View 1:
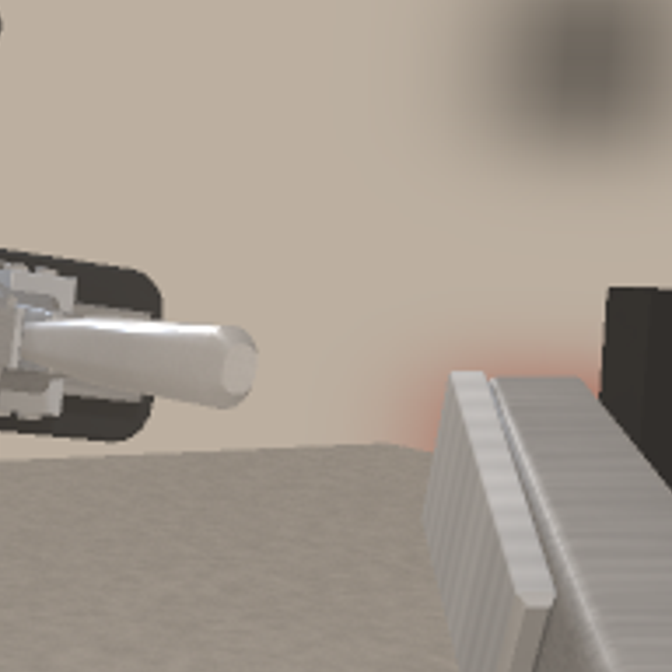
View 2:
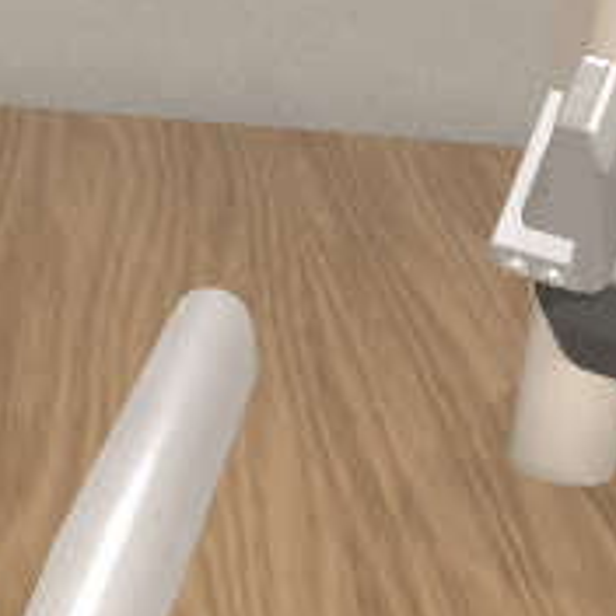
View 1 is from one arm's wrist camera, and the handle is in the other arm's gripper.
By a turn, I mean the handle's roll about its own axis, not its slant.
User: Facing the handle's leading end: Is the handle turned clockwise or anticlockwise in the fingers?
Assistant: clockwise
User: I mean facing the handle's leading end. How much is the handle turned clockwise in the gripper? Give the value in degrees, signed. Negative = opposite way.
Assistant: 5
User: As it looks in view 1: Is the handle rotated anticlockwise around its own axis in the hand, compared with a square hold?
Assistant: no
